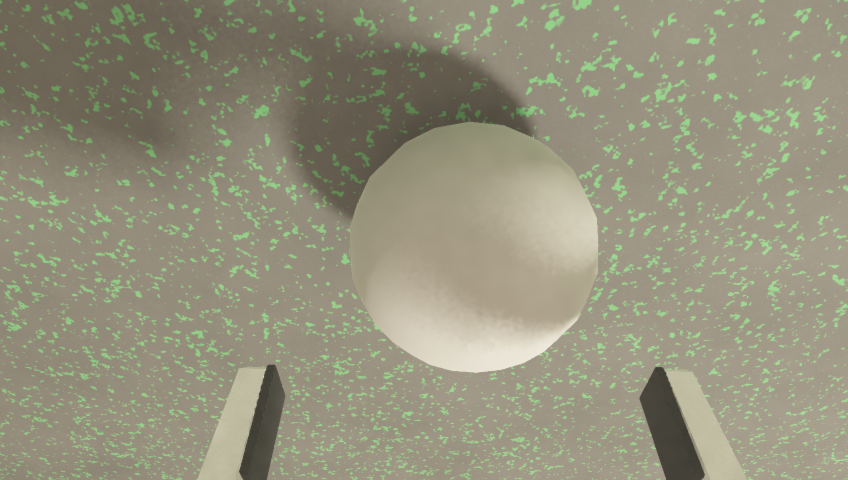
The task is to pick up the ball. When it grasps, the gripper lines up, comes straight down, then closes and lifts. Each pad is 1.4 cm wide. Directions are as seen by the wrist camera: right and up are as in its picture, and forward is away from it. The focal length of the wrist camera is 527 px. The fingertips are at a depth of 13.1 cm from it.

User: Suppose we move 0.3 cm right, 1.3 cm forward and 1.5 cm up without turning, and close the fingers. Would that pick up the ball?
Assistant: No.

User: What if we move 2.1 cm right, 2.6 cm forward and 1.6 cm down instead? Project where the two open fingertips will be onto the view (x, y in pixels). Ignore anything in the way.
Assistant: (374, 409) and (678, 410)

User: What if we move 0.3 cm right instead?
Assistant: (291, 379) and (656, 382)

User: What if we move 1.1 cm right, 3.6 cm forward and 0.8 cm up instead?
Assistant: (344, 325) and (632, 327)

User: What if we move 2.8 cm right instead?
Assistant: (391, 379) and (756, 382)

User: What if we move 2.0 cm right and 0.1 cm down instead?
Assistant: (361, 383) and (726, 385)

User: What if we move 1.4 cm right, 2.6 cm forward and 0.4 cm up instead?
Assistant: (350, 343) and (654, 345)

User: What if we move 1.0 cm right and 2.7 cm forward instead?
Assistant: (339, 356) and (642, 358)
